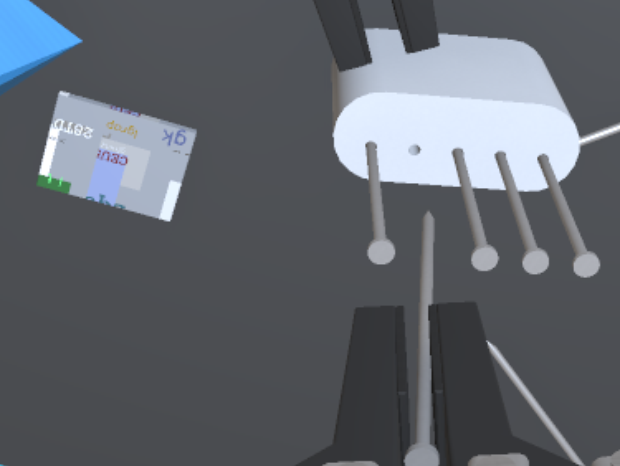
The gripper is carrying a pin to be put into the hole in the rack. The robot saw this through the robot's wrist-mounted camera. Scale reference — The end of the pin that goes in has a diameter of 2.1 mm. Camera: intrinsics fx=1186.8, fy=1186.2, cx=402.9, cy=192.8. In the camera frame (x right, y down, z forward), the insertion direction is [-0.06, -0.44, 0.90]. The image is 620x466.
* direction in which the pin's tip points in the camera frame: [0.03, -0.48, 0.88]
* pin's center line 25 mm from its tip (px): (426, 286)
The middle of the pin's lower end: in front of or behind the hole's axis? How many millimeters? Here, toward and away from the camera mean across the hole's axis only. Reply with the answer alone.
0 mm
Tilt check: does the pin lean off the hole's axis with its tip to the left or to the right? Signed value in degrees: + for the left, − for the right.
-5.8
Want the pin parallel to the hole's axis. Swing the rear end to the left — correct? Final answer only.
no
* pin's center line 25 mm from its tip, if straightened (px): (441, 281)
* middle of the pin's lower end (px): (428, 211)
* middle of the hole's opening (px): (414, 150)
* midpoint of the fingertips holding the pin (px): (418, 351)
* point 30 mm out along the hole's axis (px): (426, 218)
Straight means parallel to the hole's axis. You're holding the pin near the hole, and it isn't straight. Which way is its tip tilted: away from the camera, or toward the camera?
toward
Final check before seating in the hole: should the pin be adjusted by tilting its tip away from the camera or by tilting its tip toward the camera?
It should be adjusted by tilting its tip 1.6° away from the camera.
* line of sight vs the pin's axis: 29.3°
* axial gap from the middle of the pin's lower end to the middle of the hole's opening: 27 mm
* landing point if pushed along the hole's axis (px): (417, 151)
